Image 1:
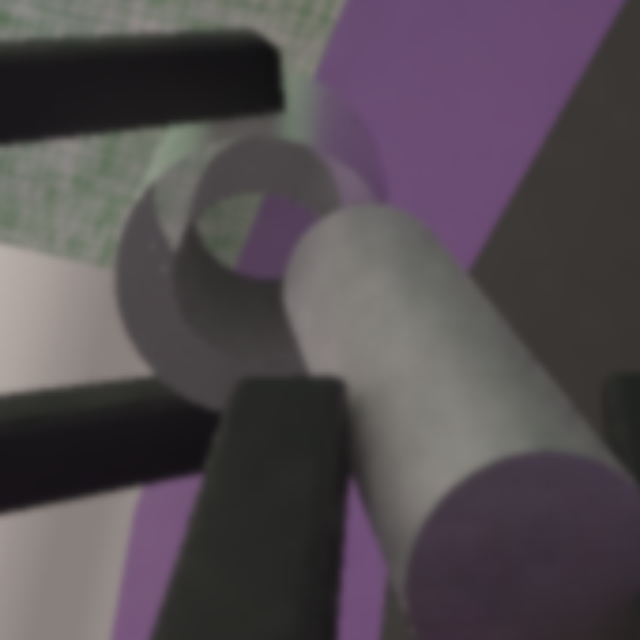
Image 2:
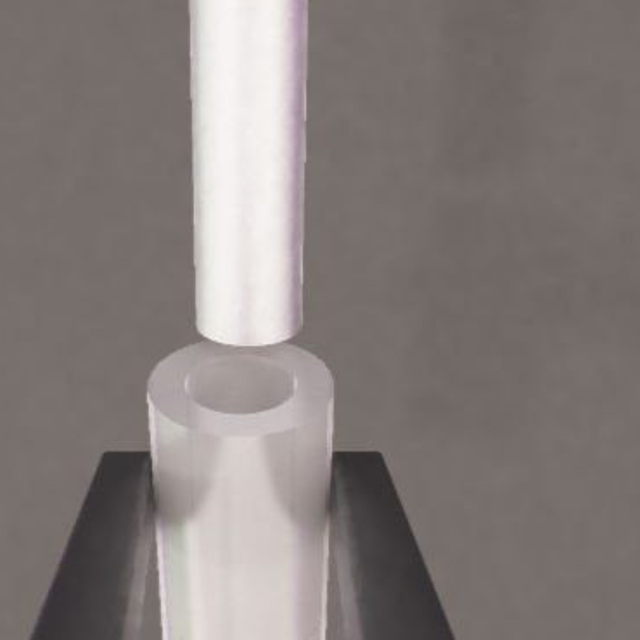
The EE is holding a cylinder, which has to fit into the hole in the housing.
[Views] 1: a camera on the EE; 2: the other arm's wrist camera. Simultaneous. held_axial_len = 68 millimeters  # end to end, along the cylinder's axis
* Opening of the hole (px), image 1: [258, 277]
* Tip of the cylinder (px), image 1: [369, 288]
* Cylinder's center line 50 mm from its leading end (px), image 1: [478, 476]
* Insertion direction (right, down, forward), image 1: [-0.08, -0.14, 0.99]
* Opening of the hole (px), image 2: [240, 383]
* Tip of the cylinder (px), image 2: [248, 323]
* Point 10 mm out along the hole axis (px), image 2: [239, 305]
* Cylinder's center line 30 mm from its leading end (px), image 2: [248, 68]
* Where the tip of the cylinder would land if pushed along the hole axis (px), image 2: [248, 347]
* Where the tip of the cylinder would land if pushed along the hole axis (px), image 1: [368, 279]
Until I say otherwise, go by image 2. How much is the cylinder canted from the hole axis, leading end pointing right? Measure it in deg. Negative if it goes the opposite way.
0
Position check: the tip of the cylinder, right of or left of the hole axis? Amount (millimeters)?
Right, 1 mm
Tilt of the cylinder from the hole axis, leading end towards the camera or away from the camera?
Towards
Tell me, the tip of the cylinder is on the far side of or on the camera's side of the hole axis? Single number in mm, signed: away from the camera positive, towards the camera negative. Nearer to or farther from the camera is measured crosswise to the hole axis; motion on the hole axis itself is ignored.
8
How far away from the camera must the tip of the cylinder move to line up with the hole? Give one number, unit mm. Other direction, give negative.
-8
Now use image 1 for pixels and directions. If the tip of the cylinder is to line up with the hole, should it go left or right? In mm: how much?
Left, 8 mm
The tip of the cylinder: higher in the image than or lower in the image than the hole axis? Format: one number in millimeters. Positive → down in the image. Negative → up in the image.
0
